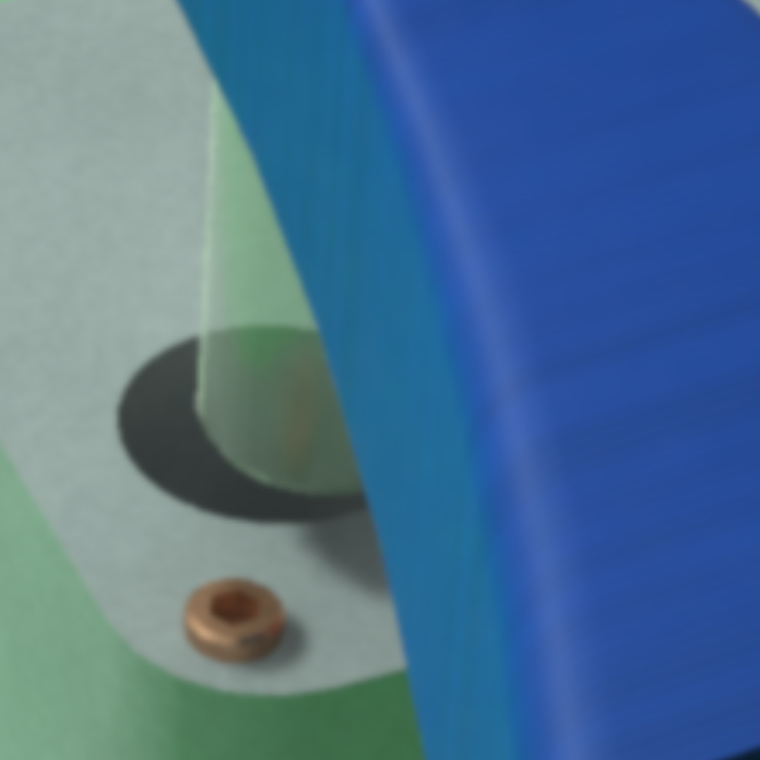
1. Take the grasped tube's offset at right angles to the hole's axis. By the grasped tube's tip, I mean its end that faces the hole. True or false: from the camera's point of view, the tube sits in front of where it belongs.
True
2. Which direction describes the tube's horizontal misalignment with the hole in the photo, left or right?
Right
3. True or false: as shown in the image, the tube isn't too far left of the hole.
True
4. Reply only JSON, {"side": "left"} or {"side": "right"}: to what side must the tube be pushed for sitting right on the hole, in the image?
{"side": "left"}
